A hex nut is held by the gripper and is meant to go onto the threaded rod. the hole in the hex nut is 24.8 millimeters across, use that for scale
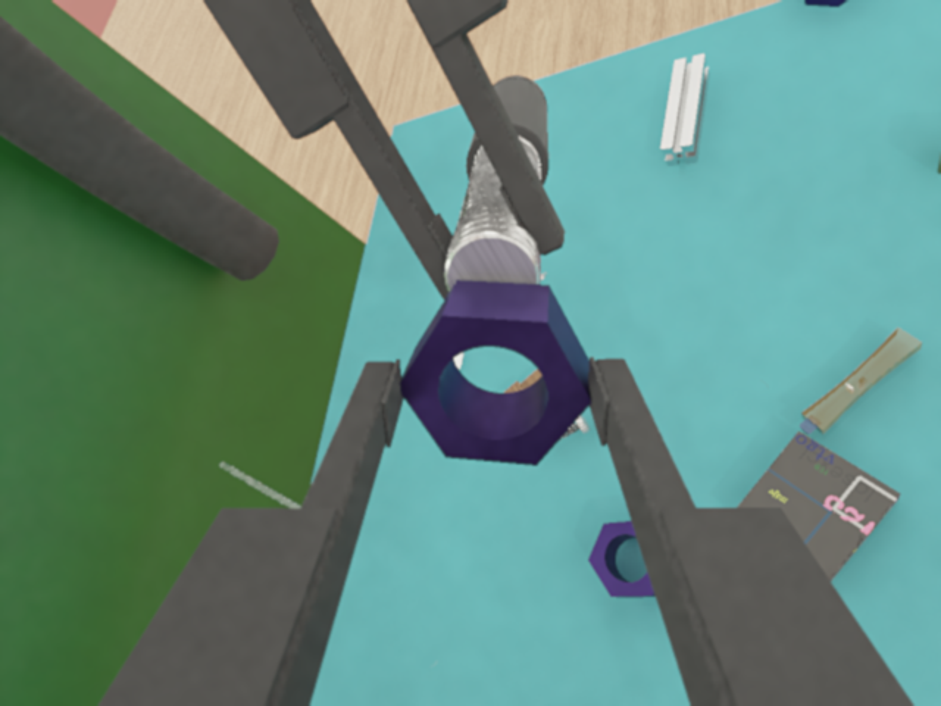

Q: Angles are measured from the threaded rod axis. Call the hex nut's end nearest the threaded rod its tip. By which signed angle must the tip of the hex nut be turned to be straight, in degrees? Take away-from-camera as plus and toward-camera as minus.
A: -6°
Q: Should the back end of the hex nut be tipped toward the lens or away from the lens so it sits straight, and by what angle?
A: Away from the lens, 6°
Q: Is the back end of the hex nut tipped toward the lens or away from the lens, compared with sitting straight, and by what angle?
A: Toward the lens, 6°
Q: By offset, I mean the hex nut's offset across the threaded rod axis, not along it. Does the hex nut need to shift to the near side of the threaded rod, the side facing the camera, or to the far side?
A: near
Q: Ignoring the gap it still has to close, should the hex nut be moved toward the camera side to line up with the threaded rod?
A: Yes
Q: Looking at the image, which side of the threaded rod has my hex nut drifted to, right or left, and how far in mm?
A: Right, 4.3 mm
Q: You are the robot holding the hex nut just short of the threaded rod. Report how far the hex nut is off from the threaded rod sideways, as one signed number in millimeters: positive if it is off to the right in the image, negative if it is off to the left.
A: +4.3 mm
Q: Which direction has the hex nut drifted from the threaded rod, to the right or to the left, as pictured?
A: It has drifted to the right.
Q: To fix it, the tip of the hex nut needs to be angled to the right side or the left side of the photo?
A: It needs to be angled to the left side.
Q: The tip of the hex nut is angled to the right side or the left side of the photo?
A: It is angled to the right side.
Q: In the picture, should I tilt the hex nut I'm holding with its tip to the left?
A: Yes
